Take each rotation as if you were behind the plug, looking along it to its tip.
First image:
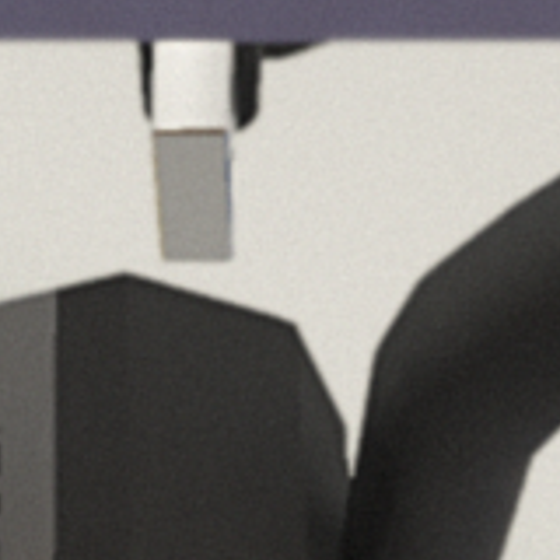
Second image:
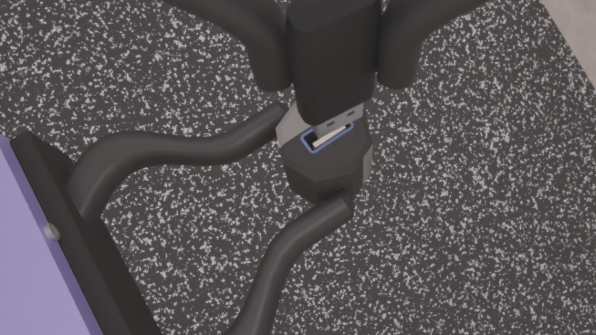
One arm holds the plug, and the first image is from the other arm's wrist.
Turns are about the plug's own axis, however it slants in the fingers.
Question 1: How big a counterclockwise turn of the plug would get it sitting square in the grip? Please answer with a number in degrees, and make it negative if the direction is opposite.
-28
